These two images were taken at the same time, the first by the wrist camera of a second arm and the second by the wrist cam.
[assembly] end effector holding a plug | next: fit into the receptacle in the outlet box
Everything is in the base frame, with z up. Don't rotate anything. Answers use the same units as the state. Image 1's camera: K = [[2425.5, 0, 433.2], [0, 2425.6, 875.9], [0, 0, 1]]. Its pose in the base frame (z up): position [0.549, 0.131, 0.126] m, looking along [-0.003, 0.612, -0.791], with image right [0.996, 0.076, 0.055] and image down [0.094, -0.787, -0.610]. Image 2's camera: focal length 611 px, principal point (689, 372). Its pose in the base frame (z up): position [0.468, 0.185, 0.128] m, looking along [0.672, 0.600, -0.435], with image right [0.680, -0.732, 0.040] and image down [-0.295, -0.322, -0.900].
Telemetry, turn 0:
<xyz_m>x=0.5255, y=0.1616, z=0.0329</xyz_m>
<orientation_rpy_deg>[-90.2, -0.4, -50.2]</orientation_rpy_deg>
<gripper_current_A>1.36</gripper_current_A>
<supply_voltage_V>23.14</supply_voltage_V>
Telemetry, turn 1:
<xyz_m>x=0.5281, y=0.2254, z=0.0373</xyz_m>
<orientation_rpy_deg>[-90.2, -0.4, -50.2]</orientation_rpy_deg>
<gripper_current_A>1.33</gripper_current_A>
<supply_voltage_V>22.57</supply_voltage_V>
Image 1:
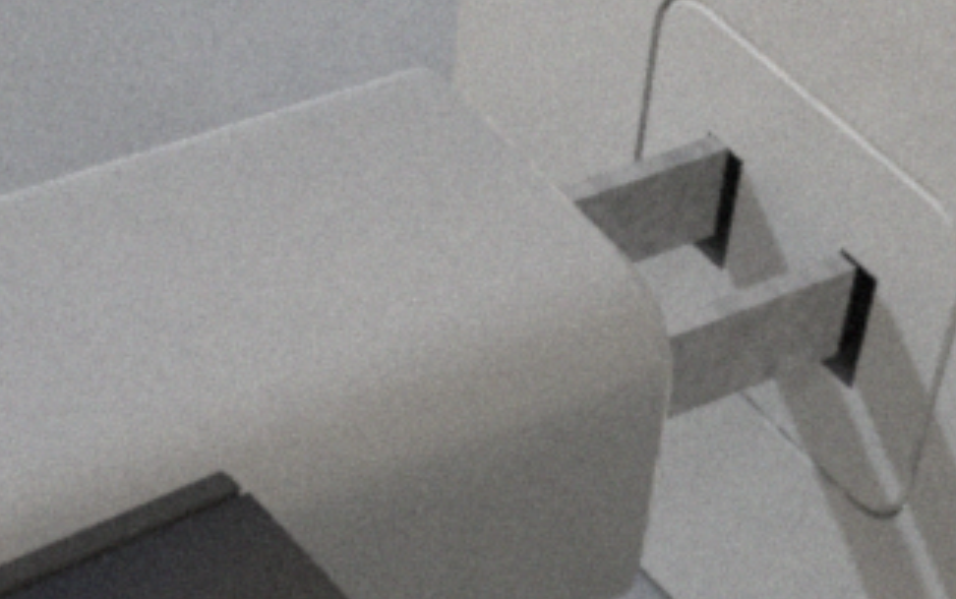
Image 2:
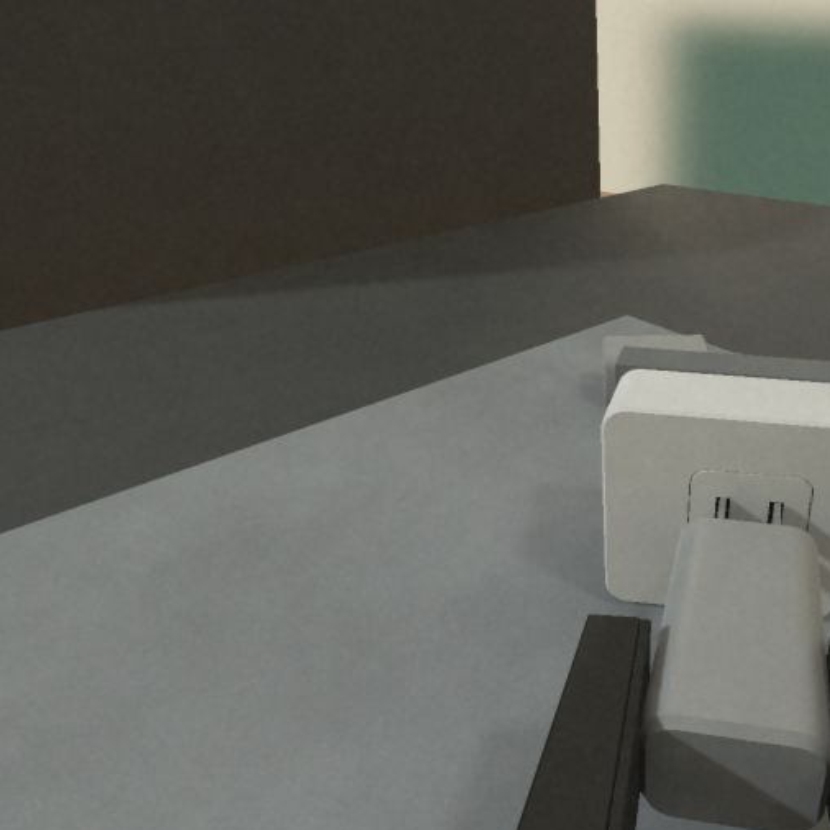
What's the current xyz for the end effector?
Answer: x=0.5281, y=0.2254, z=0.0373
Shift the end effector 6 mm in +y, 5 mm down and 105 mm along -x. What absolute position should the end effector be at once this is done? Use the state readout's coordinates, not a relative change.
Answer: x=0.4231, y=0.2314, z=0.0323
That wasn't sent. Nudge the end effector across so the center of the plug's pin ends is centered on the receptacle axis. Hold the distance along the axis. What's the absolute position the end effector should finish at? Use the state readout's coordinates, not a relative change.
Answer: x=0.5281, y=0.2254, z=0.0358
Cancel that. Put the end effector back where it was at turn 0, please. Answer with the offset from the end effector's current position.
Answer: x=-0.0026, y=-0.0638, z=-0.0044
